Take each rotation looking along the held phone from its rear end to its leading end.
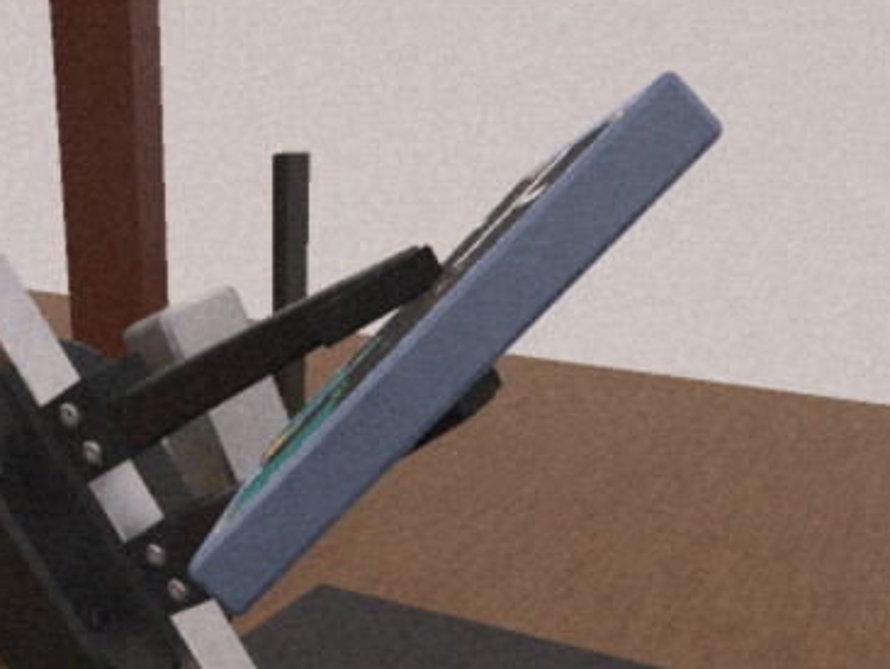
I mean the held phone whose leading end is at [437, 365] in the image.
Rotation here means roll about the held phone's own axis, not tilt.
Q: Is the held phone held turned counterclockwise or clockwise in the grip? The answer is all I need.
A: clockwise
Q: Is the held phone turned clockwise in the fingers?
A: yes
